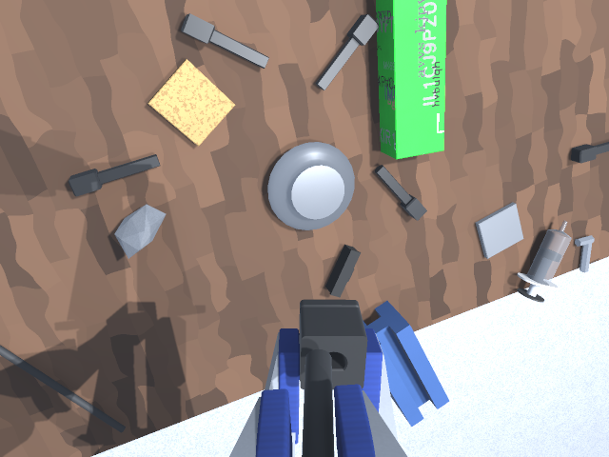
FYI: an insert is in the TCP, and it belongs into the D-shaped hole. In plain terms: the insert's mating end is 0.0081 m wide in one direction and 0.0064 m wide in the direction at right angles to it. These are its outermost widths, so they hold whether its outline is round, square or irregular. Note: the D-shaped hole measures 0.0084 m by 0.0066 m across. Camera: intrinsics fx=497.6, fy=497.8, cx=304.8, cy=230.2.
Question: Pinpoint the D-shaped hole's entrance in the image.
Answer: (333, 363)
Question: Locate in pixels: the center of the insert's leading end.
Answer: (318, 358)
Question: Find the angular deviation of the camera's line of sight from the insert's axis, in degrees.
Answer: 43.4 degrees
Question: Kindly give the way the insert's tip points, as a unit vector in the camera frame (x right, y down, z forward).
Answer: [0.03, -0.48, 0.87]
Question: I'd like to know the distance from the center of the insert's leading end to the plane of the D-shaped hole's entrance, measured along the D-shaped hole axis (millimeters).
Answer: 4.7 mm
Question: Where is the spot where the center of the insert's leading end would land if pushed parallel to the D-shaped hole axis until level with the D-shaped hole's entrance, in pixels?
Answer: (317, 349)
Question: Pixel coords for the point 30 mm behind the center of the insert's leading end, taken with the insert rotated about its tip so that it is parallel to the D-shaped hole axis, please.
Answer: (325, 432)
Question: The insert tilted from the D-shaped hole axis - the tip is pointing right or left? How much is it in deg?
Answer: Right, 4.0 degrees
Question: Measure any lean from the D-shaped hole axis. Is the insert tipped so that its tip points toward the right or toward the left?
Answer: Its tip points toward the right.
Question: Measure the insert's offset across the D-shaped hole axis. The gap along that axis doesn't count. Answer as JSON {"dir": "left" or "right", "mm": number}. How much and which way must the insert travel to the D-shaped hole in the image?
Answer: {"dir": "right", "mm": 4.4}
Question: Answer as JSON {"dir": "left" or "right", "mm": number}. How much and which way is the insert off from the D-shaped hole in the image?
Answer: {"dir": "left", "mm": 4.4}
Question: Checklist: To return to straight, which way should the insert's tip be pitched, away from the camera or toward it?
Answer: The tip should be pitched 6.3° away from the camera.
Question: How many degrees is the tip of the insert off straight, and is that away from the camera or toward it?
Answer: 6.3°, toward the camera
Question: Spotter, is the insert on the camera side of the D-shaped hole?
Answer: Yes
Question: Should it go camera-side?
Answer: No.
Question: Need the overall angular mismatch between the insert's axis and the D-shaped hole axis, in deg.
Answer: 7.4 degrees
